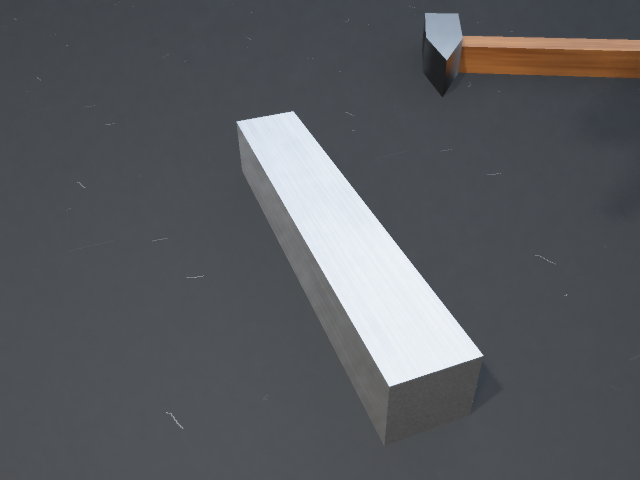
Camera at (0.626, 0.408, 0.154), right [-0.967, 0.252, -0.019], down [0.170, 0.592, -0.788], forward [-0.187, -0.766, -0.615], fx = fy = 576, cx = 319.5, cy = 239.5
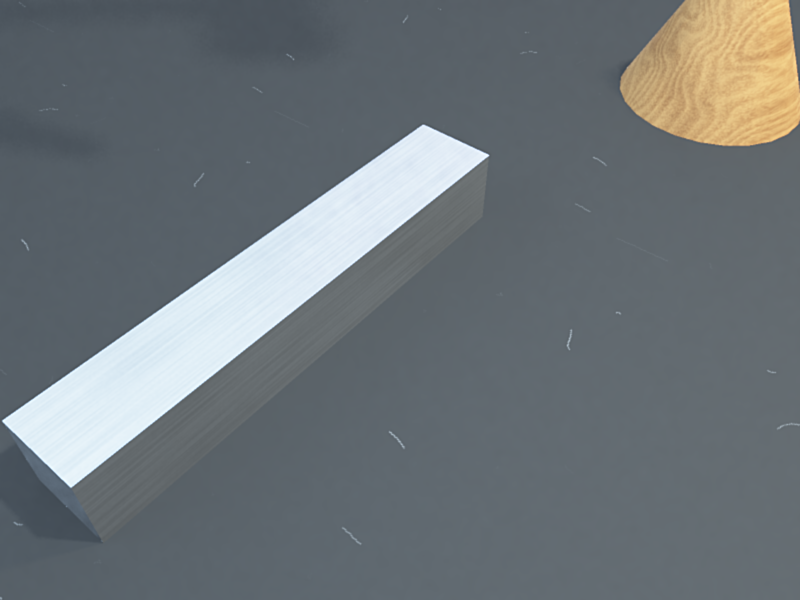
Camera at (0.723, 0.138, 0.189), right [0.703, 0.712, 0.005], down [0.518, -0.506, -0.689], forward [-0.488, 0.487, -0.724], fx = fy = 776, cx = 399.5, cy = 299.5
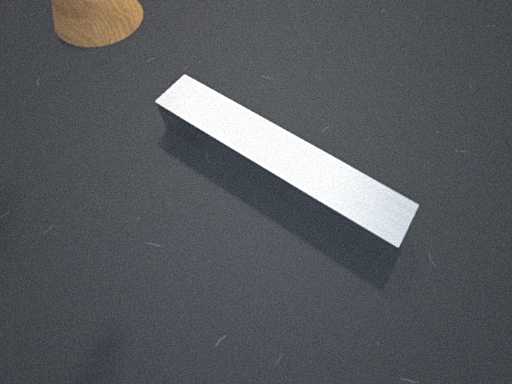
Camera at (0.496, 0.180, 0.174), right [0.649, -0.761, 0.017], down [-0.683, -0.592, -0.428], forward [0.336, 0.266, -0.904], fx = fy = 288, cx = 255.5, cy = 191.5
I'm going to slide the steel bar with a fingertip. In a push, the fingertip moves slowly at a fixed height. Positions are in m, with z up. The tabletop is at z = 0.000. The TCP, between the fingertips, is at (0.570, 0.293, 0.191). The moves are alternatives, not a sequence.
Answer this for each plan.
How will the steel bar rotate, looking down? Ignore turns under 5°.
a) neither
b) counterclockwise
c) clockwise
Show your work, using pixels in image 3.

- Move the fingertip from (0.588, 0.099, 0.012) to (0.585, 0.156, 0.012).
Center of mass: (274, 161)
Path: (474, 292) to (379, 230)
The line of the push goes through the center of mass.
That leaves almost no lever to turn it.
Answer: a

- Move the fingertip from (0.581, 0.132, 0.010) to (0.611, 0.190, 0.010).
Center of mass: (274, 161)
Path: (412, 262) to (353, 169)
Looking along the push, its line passes 0.047 m right of the center of mass.
Pushing on the right turns it counterclockwise.
Answer: b
